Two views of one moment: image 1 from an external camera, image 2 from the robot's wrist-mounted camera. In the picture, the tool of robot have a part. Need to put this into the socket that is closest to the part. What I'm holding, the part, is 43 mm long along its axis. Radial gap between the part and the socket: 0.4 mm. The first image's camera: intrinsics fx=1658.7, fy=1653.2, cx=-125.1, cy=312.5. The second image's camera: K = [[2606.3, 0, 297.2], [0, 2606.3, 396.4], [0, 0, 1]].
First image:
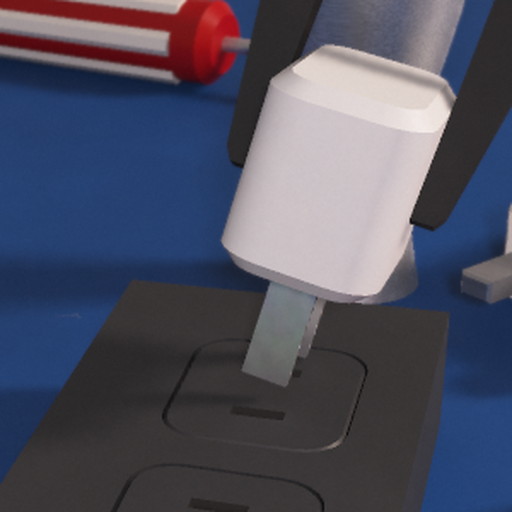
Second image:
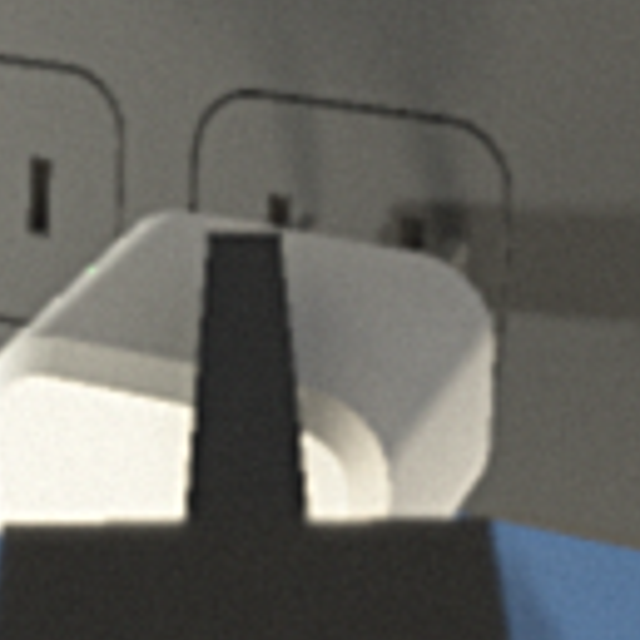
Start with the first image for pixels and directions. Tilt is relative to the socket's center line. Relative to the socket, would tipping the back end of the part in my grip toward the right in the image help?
No

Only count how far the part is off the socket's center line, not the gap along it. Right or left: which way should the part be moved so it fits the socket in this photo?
left

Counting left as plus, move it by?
1 mm

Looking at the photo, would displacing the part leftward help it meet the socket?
Yes

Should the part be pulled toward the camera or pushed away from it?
pulled

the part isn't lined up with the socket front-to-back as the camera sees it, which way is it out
back, away from the camera

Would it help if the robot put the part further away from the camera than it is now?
No

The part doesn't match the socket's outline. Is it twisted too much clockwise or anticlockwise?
clockwise

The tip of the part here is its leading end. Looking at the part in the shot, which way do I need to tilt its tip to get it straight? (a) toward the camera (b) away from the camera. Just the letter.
b

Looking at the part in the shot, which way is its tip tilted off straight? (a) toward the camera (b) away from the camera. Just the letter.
a
